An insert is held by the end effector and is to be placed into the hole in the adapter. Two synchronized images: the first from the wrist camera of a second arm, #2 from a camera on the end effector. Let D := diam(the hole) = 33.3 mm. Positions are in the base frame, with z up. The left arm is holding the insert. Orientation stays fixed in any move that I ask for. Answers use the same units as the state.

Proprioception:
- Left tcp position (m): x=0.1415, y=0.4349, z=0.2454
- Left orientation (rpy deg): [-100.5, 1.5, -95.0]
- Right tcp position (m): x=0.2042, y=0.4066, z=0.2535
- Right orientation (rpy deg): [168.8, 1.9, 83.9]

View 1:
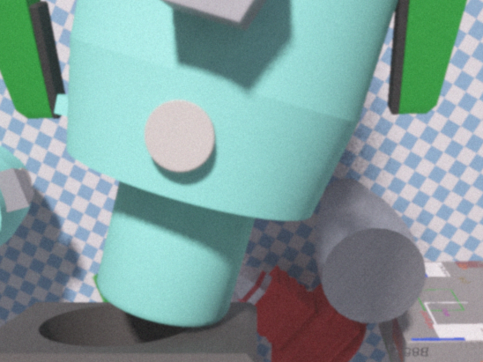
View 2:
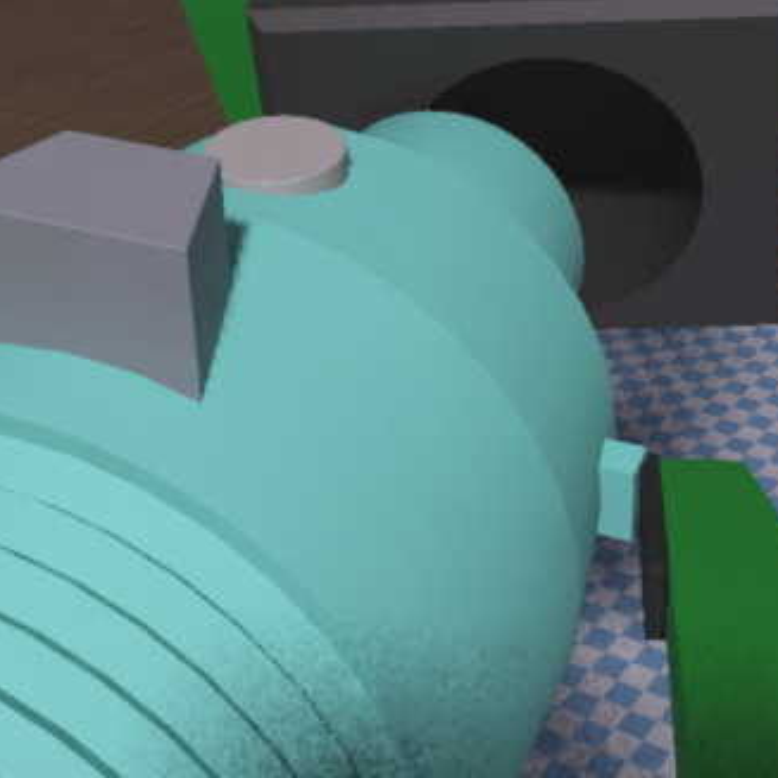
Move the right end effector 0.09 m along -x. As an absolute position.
x=0.1142, y=0.4066, z=0.2535
